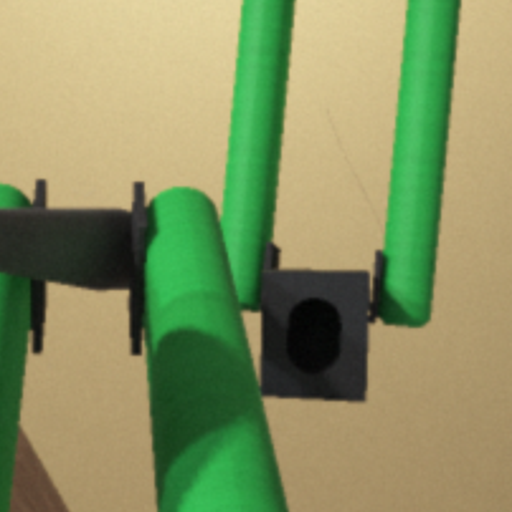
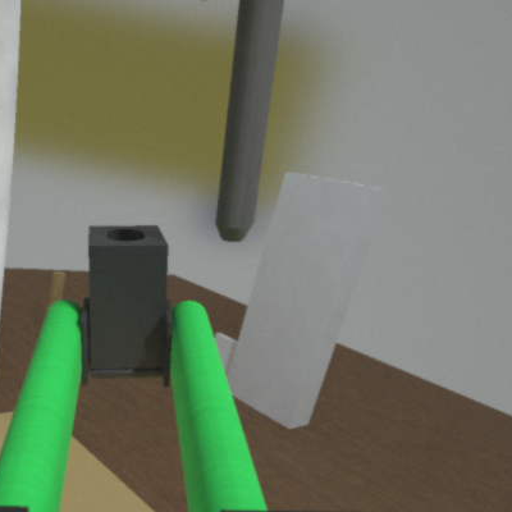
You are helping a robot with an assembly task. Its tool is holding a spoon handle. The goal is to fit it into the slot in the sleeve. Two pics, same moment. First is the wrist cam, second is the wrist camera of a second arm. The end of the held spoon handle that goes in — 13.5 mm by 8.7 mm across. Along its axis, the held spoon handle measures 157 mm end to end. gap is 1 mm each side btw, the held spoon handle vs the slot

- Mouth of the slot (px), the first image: x=313, y=335
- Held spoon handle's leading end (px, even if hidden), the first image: x=181, y=256
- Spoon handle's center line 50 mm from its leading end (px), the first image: x=119, y=250
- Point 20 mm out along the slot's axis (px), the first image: x=308, y=343
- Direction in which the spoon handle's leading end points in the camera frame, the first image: [0.30, -0.01, 0.95]
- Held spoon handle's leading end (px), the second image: x=233, y=238
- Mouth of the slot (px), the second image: x=125, y=234
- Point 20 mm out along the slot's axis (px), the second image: x=126, y=161
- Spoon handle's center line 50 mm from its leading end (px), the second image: x=260, y=16
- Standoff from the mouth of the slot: 2.3 mm
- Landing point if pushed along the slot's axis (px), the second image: x=232, y=246
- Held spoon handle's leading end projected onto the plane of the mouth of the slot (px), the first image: x=182, y=256

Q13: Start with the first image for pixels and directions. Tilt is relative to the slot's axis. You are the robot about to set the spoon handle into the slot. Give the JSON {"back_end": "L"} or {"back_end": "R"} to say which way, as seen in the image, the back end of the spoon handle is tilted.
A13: {"back_end": "L"}

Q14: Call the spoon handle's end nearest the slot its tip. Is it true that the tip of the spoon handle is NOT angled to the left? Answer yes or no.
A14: yes

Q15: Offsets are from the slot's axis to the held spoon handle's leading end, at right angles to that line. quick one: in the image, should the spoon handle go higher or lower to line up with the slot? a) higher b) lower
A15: b

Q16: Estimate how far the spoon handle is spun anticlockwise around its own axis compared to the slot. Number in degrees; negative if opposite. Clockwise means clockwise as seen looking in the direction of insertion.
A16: -27

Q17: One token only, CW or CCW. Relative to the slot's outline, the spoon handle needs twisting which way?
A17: CCW

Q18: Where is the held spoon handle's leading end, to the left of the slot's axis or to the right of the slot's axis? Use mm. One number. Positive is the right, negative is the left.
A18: -26.7

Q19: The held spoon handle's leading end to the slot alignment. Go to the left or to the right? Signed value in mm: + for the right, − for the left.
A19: 26.7

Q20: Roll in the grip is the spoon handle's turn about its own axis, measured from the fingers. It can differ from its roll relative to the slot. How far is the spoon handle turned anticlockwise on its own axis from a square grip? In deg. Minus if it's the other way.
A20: -27

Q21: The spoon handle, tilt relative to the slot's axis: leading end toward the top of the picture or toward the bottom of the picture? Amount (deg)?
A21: Down, 1°
